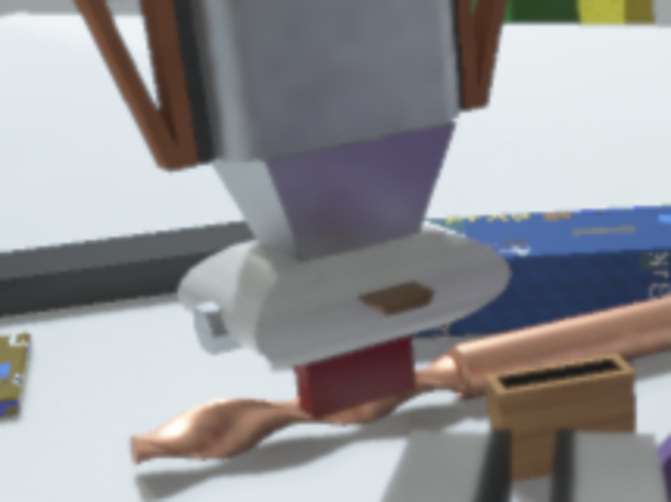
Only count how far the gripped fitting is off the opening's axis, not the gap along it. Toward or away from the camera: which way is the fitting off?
Toward the camera
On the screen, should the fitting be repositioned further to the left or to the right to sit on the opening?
It should be repositioned further to the right.
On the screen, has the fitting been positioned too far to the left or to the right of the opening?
It has been positioned too far to the left.
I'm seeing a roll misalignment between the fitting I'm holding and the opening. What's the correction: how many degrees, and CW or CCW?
19° CW
